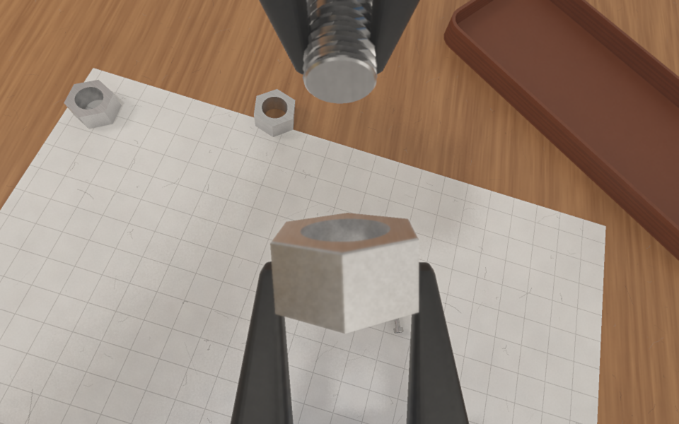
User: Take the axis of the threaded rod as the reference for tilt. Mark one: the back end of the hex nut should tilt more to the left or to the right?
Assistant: left
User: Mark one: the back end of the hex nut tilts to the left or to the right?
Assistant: right
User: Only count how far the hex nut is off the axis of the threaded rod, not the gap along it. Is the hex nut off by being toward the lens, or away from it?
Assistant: Away from the lens, 1.8 mm.
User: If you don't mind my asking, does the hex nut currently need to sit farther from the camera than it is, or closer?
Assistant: closer
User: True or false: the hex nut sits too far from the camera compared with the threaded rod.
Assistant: True
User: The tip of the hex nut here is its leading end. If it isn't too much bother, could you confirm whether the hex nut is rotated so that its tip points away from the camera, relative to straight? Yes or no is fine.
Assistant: No
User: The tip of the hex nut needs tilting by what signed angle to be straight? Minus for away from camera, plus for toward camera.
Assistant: -32.0°
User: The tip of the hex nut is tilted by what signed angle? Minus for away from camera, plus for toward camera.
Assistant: +32.0°
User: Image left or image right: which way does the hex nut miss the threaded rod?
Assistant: Image right
